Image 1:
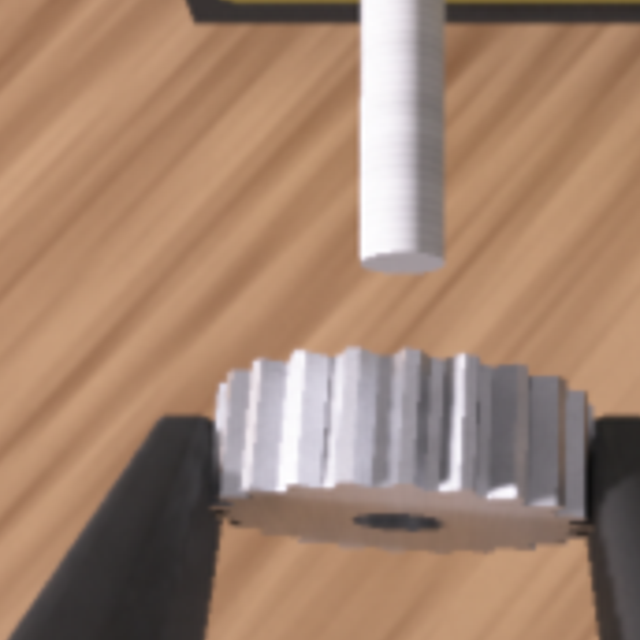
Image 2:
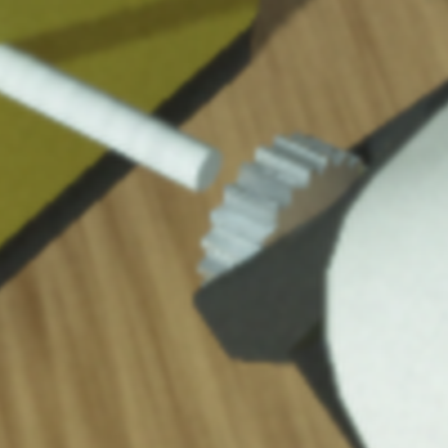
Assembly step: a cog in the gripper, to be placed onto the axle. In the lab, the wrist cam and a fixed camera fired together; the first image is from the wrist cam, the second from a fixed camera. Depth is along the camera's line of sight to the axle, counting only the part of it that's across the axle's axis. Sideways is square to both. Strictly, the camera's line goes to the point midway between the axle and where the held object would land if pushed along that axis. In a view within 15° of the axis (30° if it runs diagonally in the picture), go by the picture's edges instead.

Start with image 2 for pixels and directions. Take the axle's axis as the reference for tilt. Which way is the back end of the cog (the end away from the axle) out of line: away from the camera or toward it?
Toward it
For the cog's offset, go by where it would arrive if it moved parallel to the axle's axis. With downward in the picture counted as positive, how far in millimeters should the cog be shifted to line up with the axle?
-3 mm
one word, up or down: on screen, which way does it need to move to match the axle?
up
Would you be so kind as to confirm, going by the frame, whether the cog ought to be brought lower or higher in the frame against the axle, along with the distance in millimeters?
Higher, 3 mm
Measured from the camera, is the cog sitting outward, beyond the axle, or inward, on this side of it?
Outward
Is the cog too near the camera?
No
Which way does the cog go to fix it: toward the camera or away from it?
Toward the camera, 4 mm.
